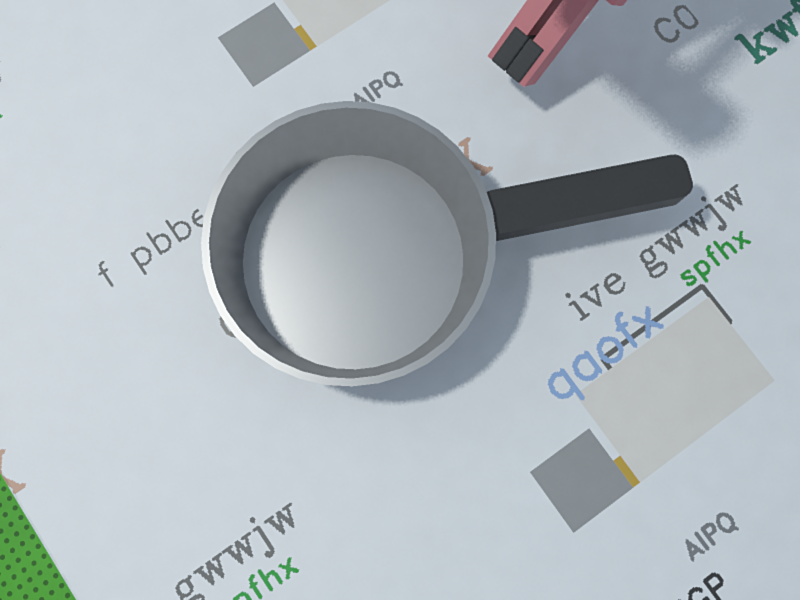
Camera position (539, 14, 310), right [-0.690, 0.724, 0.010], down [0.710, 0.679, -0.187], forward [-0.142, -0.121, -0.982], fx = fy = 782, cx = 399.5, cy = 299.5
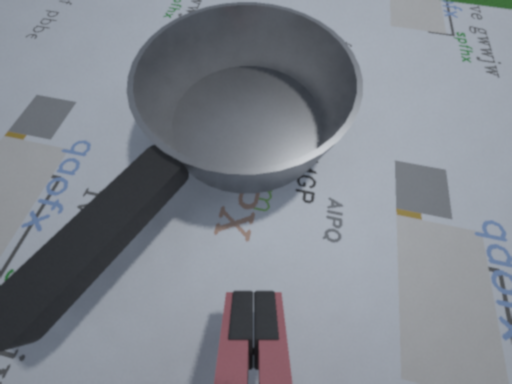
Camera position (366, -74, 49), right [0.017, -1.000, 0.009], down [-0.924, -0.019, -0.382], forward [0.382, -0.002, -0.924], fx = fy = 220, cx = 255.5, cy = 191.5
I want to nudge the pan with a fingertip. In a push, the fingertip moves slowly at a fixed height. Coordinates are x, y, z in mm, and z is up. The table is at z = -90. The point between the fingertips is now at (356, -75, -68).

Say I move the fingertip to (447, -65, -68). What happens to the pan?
It slides along with almost no turn.
